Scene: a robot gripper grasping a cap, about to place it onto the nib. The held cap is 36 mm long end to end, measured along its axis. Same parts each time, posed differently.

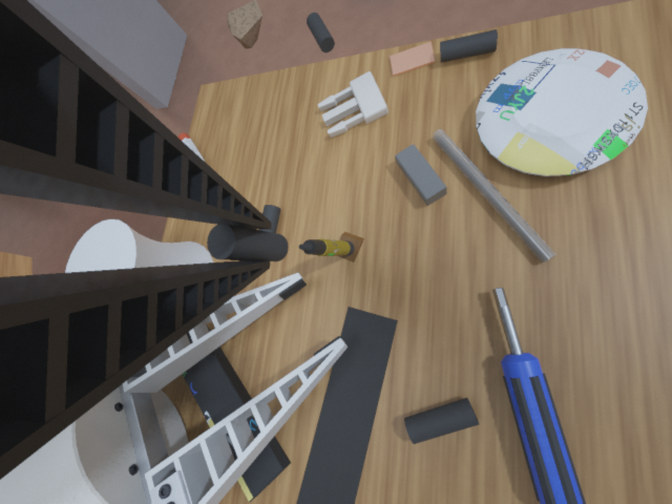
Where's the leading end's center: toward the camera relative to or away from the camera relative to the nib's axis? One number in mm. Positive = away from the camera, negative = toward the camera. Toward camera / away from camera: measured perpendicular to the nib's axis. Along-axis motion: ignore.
2.7
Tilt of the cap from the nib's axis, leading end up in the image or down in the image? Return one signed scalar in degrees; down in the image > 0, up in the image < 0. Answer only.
3
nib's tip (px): (300, 246)
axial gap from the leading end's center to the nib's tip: 17.0 mm

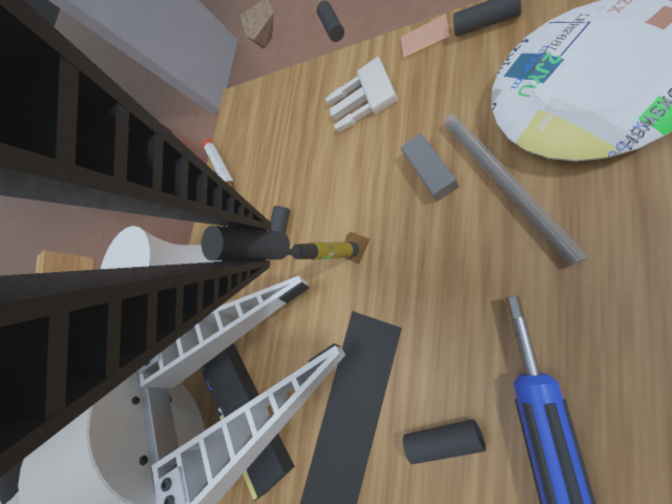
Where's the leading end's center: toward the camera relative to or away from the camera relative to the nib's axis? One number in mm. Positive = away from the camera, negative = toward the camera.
-4.9
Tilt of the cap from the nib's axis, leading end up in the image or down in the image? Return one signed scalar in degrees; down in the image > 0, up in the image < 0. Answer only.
2
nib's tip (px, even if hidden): (285, 252)
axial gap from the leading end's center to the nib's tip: 8.9 mm

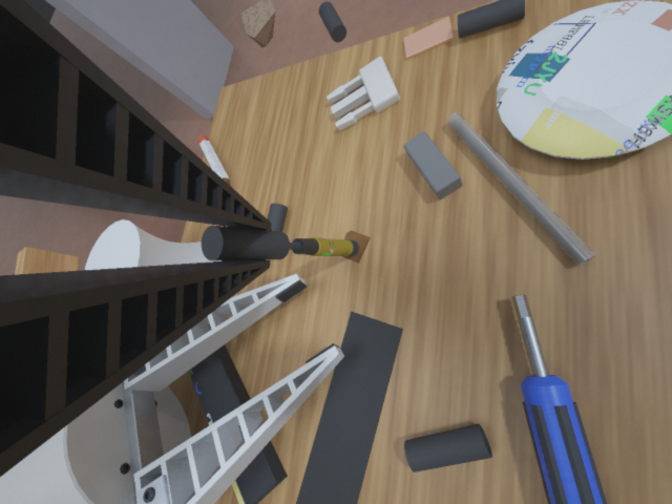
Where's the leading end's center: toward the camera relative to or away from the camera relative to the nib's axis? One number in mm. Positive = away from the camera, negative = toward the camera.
0.0
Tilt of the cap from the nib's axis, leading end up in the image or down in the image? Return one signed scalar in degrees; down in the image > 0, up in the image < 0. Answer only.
0
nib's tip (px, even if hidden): (286, 245)
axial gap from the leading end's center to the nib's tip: 4.2 mm

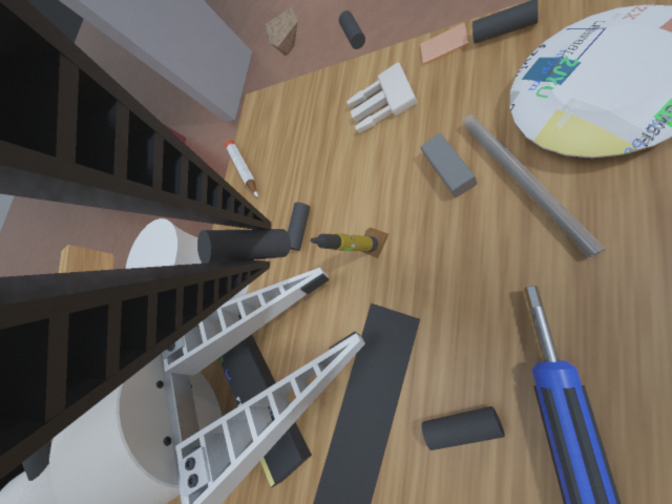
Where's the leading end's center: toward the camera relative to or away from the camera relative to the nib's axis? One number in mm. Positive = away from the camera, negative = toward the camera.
-2.0
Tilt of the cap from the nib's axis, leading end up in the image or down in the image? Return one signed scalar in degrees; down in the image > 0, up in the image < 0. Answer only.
-5
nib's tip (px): (312, 240)
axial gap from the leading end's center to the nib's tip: 22.8 mm

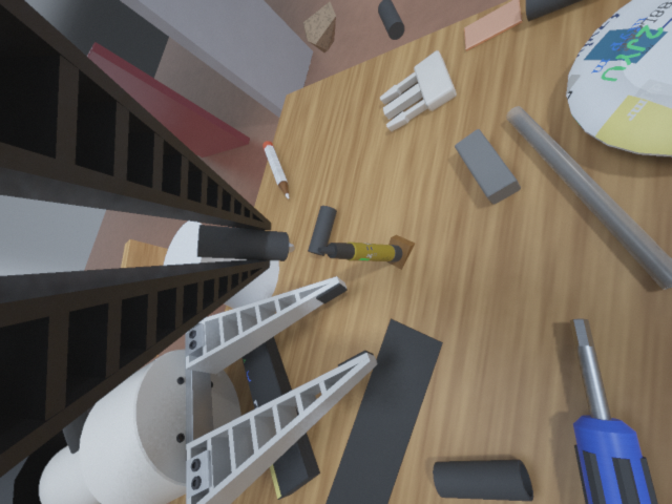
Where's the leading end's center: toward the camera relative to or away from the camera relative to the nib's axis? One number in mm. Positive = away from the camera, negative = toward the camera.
1.5
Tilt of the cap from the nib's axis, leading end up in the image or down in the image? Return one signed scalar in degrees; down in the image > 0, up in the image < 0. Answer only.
1
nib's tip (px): (319, 249)
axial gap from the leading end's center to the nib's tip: 18.7 mm

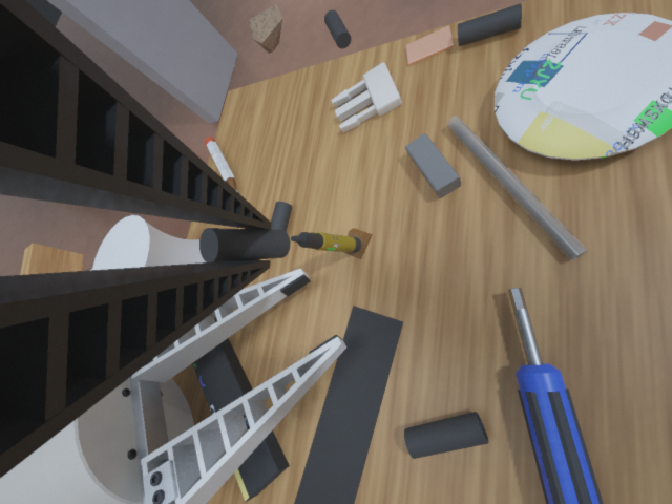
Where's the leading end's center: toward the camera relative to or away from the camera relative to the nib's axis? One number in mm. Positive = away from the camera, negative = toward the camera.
-2.9
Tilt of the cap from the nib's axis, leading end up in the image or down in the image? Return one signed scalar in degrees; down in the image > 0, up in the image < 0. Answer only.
-4
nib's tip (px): (292, 238)
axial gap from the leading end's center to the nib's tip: 11.2 mm

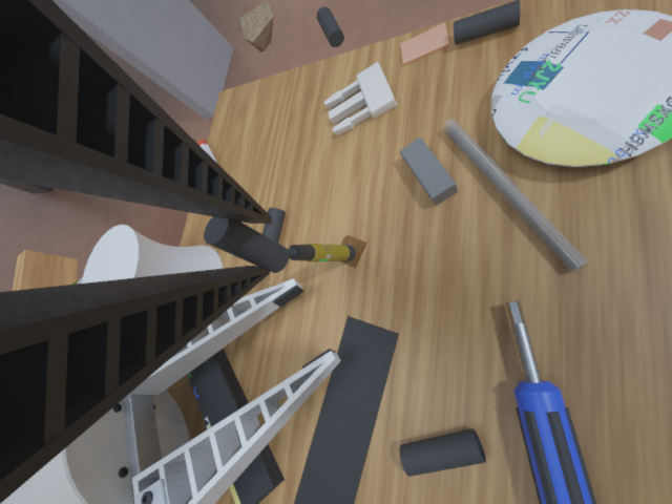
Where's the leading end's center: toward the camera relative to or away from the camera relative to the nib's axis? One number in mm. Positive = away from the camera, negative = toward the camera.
-2.2
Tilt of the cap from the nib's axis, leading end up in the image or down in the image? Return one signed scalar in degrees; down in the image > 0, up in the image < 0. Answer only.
20
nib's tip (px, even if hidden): (282, 252)
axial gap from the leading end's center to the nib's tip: 5.1 mm

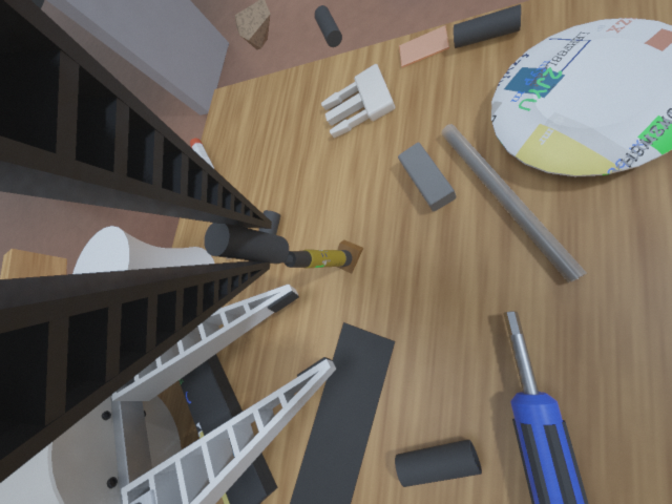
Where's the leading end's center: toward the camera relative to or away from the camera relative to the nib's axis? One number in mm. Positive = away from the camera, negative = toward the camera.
-0.9
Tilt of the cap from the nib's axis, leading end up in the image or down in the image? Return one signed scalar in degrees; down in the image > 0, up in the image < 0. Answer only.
6
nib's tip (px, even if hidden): (278, 259)
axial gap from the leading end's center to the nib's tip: 0.9 mm
